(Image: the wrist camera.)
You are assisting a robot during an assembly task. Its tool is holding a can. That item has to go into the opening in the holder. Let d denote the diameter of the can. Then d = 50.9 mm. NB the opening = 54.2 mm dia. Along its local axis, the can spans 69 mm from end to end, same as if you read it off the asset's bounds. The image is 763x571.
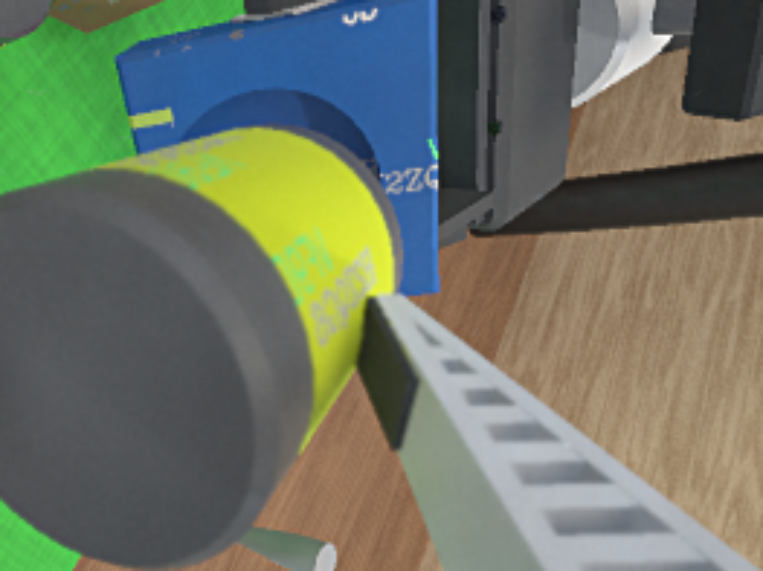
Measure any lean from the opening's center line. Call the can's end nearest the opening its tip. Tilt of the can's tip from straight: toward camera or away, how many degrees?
Away, 6°
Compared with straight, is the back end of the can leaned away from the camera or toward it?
Toward the camera
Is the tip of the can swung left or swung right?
It's swung right.
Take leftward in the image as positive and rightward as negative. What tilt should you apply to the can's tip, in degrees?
18°
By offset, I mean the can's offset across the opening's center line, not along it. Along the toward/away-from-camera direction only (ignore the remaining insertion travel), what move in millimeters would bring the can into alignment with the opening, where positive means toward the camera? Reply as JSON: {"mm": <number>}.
{"mm": -3}
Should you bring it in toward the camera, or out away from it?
Out away from it
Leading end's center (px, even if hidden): (272, 256)
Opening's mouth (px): (269, 202)
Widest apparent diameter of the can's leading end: 235 px
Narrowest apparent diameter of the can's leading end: 218 px
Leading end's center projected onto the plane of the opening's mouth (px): (279, 193)
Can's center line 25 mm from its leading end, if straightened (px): (265, 314)
